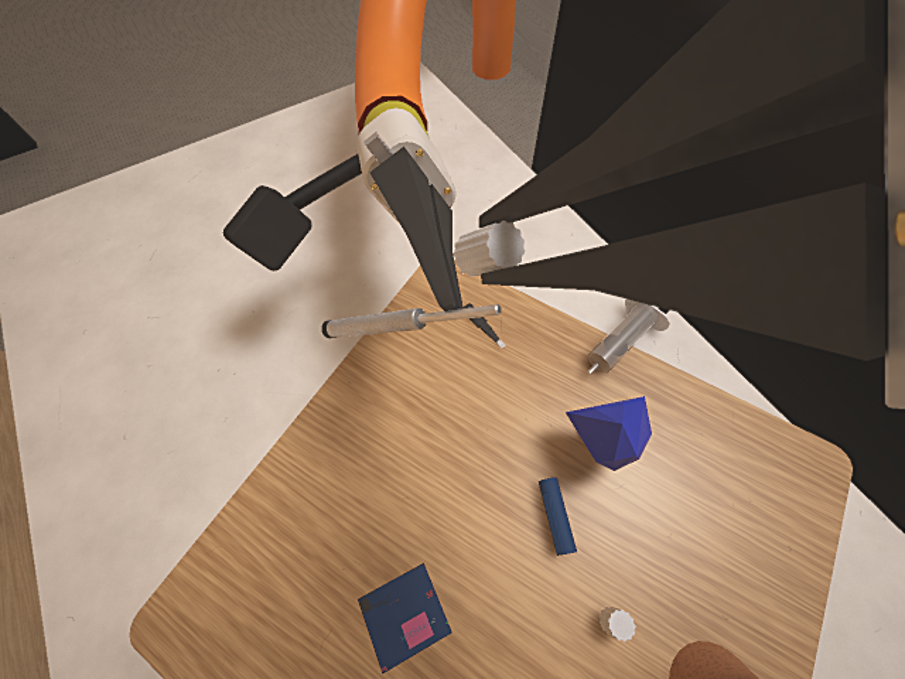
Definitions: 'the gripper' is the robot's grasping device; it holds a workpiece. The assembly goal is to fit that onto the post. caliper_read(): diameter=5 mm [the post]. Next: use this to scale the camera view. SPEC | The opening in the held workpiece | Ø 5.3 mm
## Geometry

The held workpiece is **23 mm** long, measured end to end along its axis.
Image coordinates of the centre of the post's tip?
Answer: (499, 309)
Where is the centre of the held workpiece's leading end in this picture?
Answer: (471, 254)
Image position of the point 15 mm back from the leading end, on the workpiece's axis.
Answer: (493, 248)
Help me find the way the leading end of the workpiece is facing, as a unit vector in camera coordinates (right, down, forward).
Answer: [-0.53, -0.01, 0.85]
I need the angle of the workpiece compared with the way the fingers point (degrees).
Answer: 0
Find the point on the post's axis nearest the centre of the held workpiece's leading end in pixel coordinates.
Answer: (505, 309)
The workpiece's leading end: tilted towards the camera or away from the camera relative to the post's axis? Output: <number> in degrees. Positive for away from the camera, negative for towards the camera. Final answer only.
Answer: 19
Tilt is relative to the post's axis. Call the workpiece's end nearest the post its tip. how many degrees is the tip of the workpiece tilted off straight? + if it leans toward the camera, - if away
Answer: -19°
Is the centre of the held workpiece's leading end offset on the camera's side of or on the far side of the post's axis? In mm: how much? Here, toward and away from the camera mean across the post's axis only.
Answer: 19.5 mm to the camera's side
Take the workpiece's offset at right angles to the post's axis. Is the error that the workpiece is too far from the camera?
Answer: No
